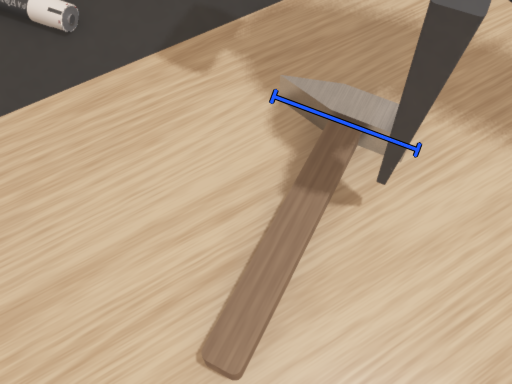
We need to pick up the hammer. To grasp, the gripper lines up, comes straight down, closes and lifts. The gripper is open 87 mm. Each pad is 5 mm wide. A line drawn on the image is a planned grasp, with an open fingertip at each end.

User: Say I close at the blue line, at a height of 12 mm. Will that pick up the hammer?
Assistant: Yes.
